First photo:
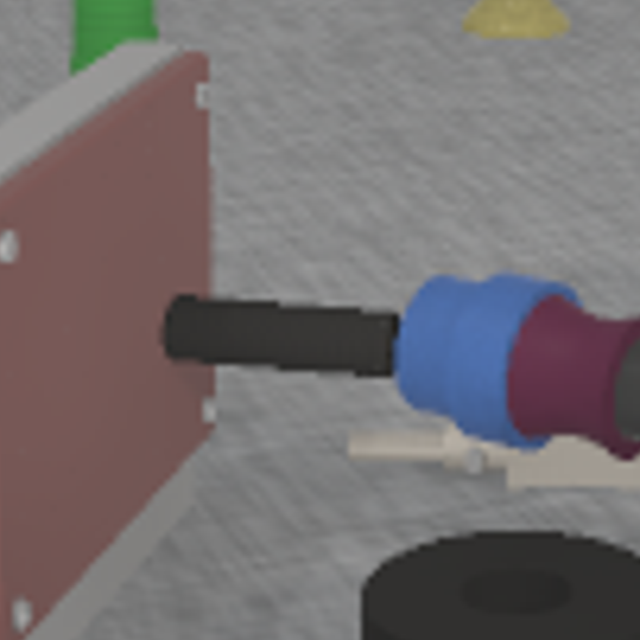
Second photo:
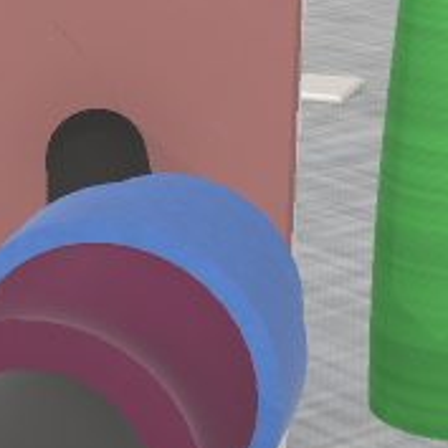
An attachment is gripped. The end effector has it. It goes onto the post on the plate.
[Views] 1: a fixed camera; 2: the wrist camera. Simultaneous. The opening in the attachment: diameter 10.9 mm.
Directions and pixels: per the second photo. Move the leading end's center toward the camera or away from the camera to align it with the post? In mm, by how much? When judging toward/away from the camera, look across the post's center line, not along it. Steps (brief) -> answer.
The second photo: leading end at [175, 296], post at [109, 268]
The first photo: leading end at [431, 342], post at [395, 345]
Let g be the gap along the axis, d the offset away from the second photo's camera, and s the offset to the right in the second photo
s ≈ 5.0 mm
In the second photo it looks 2.9 mm out along the axis: 0.32 g + 0.95 d - 0.04 s = 2.9
In the first photo it looks 5.4 mm out along the axis: 0.97 g + 0.13 d + 0.22 s = 5.4
Solving: g = 4.2 mm, d = 1.9 mm
Answer: toward, 1.9 mm
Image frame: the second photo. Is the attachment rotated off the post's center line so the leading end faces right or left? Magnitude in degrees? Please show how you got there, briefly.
Leading end at [175, 296]
20 mm back along its center line: [108, 386]
If it were straight, that would be at [195, 389]
The difference has a component of 85.2 px left
At about 13.87 px/mm, that's 85.2 / 13.87 = 6.1 mm
Its rear end leans asin(6.1 / 20) = 18° that way, so its leading end points right
Answer: right, 18 degrees
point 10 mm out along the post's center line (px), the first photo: [459, 350]
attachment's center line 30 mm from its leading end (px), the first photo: [601, 379]
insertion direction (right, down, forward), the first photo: [-0.99, -0.07, 0.12]
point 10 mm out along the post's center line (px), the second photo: [114, 309]
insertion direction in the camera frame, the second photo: [0.02, -0.32, 0.95]
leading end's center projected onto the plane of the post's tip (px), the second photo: [172, 279]
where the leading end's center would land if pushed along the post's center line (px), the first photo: [404, 340]
